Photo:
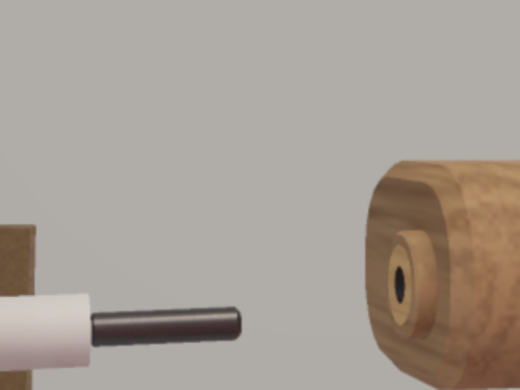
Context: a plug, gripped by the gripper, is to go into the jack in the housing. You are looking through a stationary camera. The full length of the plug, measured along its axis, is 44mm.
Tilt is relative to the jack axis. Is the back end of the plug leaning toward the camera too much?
No

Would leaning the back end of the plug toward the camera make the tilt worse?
No

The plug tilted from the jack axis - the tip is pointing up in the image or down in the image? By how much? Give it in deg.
1.1 degrees up

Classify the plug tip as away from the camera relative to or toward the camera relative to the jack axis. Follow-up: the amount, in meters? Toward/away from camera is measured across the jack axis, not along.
0.0169 m away

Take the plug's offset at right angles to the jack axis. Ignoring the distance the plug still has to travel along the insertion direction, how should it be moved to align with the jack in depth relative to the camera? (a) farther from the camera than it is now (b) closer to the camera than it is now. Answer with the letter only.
b

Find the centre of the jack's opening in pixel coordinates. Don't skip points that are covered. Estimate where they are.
(399, 284)

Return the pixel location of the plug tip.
(240, 323)

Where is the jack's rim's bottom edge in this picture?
(400, 304)

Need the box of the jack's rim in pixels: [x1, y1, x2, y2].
[394, 265, 405, 304]

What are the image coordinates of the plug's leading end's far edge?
(238, 323)

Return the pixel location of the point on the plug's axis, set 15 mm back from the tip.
(113, 328)

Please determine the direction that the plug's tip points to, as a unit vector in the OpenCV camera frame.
[0.98, 0.00, 0.21]

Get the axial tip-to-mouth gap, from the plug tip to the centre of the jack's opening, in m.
0.0149

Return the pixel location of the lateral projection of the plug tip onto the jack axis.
(271, 287)

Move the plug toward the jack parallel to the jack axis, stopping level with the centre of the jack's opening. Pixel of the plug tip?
(360, 320)

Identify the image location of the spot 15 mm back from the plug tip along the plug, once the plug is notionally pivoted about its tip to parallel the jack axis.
(114, 326)
